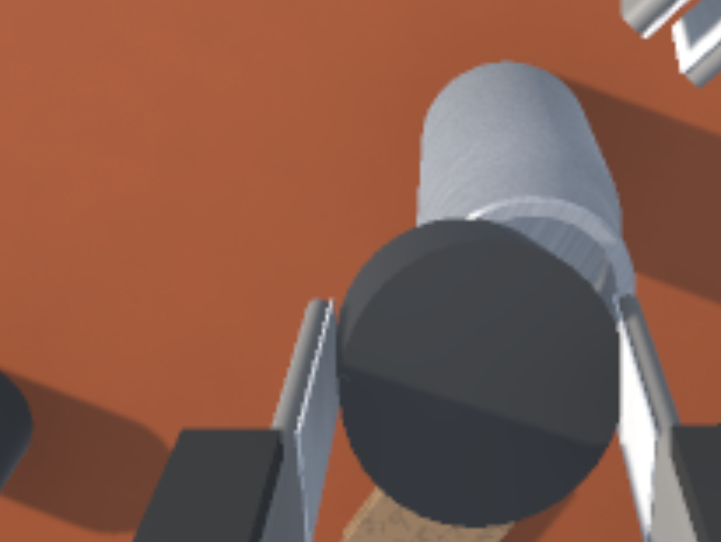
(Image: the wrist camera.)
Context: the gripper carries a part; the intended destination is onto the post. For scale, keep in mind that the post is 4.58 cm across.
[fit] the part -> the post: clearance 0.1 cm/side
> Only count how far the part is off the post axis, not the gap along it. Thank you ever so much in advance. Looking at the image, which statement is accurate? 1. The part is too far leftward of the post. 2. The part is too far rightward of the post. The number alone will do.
1
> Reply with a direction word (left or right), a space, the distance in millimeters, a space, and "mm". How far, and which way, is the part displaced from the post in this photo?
left 15.9 mm
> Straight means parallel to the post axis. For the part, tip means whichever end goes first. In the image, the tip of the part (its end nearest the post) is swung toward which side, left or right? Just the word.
left
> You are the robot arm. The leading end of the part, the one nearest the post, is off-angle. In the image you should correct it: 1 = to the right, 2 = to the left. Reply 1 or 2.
1
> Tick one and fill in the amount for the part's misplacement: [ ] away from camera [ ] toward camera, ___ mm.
Away from camera, 2.2 mm
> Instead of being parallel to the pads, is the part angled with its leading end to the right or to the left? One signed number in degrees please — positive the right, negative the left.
-10
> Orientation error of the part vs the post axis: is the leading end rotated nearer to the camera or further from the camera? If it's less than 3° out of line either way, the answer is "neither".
Further
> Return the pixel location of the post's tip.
(530,294)
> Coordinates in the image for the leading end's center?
(460,341)
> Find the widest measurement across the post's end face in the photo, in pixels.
201
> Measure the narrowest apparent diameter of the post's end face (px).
176
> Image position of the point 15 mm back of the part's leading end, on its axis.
(472,362)
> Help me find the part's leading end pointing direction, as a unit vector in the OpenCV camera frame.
[-0.14, -0.05, 0.99]
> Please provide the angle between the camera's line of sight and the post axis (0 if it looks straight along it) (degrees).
30
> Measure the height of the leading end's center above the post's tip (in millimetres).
13.0
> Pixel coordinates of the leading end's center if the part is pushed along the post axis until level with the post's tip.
(459,309)
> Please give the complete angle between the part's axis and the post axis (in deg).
19
